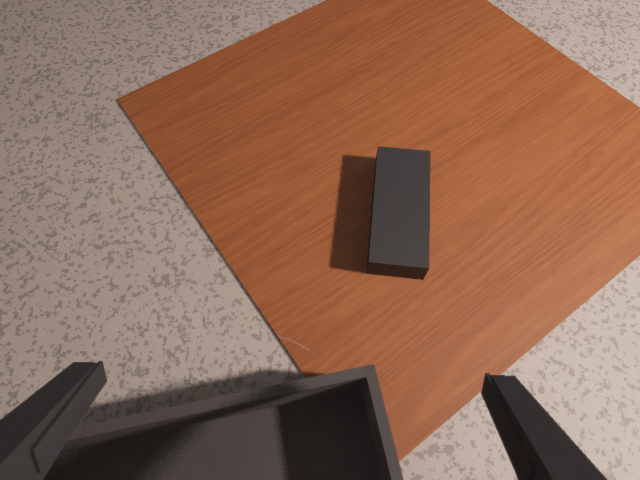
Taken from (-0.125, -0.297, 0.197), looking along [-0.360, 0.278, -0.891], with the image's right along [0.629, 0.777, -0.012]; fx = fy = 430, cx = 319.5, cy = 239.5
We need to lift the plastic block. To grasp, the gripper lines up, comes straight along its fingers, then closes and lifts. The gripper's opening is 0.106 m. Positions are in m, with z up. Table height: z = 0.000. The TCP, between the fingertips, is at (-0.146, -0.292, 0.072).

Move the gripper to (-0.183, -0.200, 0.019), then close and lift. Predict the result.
The fingers miss it, and close on air.
